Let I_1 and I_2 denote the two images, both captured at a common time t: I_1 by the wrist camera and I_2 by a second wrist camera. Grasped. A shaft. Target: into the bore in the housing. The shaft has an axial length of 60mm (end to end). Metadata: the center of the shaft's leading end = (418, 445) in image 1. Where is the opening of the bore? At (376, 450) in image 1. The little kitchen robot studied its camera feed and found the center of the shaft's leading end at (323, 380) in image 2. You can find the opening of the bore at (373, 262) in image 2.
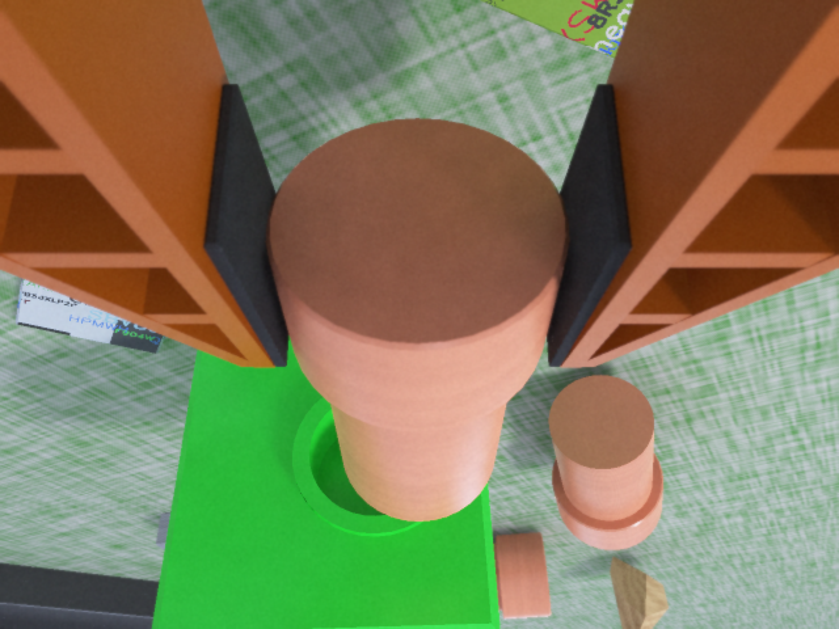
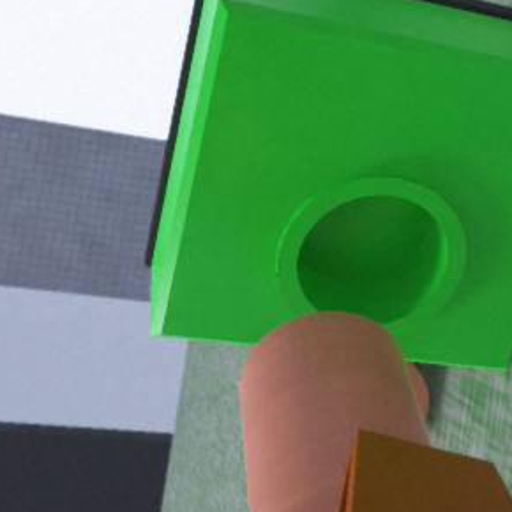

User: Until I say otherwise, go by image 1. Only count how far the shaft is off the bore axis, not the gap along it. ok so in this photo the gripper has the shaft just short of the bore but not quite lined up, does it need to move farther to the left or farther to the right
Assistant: farther to the left
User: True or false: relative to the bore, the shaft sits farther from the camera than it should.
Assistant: False
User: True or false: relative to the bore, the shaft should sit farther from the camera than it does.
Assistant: True
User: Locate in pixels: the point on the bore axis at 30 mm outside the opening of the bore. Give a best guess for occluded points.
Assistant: (368, 381)
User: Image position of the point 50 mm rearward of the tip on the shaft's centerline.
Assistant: (417, 274)
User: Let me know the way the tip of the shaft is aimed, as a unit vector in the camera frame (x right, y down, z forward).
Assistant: [0.00, 0.57, 0.82]
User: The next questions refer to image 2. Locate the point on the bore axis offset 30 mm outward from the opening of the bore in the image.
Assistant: (405, 361)
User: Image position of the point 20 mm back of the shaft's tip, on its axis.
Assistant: (340, 465)
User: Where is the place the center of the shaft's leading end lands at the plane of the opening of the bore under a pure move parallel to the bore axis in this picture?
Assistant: (306, 295)
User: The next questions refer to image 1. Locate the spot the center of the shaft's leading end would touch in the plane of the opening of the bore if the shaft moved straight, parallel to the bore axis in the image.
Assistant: (418, 497)
